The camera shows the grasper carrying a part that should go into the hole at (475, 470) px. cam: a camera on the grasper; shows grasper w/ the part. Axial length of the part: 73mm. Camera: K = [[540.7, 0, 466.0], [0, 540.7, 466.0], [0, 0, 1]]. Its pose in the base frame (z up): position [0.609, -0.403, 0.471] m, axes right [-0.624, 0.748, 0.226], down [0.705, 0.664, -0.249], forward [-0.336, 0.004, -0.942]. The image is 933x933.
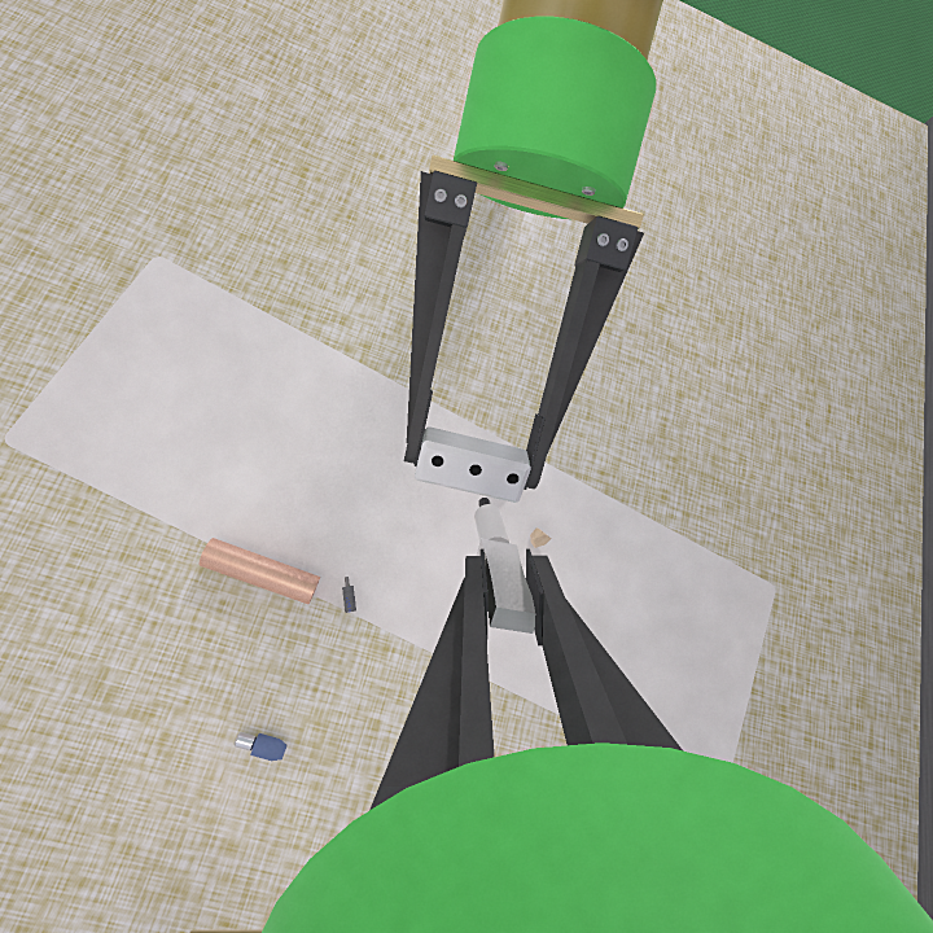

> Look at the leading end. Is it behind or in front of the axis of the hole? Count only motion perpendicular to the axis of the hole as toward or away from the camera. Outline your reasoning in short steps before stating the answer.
Leading end at (484, 502), hole at (475, 470)
Gap along the axis ≈ 14.1 mm
Pushed straight in, it lands at (483, 484)
Its miss has a component of 15.2 px away from the viewer
Scale that way ≈ 2.09 px/mm
Offset = 15.2 / 2.09 = 7.3 mm
Final answer: Behind
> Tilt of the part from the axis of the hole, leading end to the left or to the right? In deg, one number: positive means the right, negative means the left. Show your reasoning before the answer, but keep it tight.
Leading end at (484, 502)
50 mm back along its center line: (502, 572)
If it were straight, that would be at (488, 583)
The difference has a component of 14.1 px to the right
At about 3.16 px/mm, that's 14.1 / 3.16 = 4.5 mm
Its rear end leans asin(4.5 / 50) = 5° that way, so its leading end points to the left
Final answer: -5
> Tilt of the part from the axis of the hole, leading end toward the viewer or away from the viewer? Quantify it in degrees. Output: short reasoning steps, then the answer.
If it were straight, the part would be seen about 31° from end-on
It's seen about 27° from end-on
Its rear end leans 31 - 27 = 4° toward the viewer, so its leading end points away from the viewer
Final answer: Away, 4°
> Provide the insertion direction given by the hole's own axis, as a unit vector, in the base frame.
[-0.62, -0.30, -0.72]
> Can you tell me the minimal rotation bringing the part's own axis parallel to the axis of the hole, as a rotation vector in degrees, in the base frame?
[-1, 6, -2]
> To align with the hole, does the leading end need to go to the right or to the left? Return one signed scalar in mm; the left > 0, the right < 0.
2.9
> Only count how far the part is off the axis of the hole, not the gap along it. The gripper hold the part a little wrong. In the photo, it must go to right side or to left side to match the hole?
Left side
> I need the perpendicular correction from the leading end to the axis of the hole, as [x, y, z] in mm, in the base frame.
[-1.3, -6.7, 3.9]
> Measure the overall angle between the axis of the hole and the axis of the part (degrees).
7°
